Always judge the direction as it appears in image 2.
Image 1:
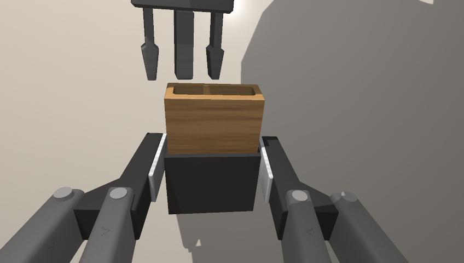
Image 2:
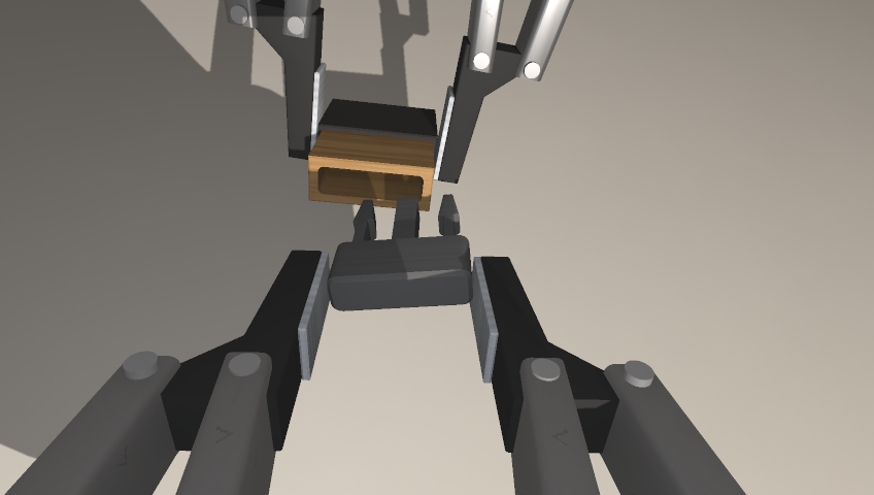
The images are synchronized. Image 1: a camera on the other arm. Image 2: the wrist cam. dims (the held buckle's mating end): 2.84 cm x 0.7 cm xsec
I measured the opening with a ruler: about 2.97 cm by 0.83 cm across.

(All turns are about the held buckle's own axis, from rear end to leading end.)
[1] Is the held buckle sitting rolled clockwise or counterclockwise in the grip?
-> Counterclockwise
